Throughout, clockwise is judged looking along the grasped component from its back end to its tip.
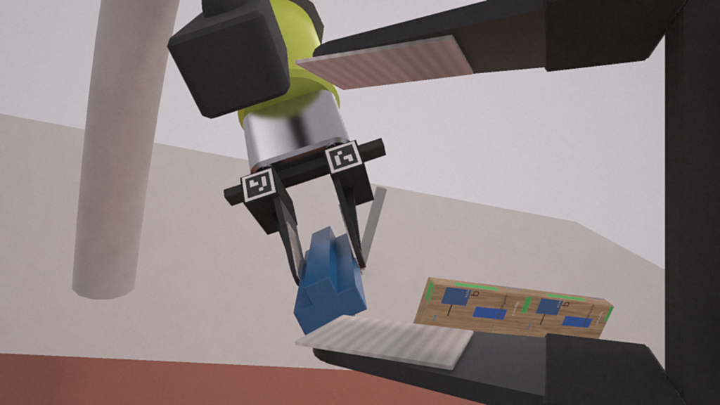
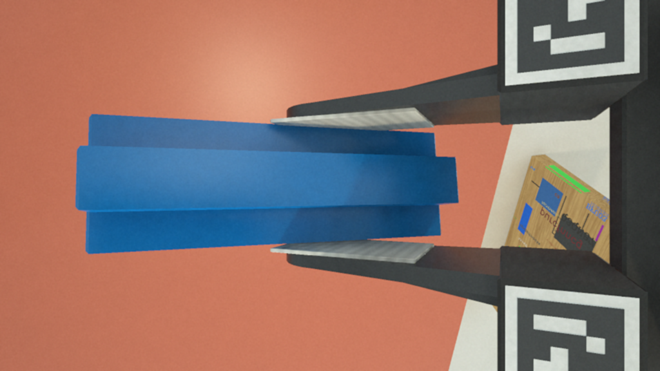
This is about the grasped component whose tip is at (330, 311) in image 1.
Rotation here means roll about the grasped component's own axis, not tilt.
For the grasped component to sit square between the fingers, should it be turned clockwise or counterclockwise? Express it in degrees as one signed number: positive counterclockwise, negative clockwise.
6
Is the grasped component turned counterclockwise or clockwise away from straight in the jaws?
clockwise
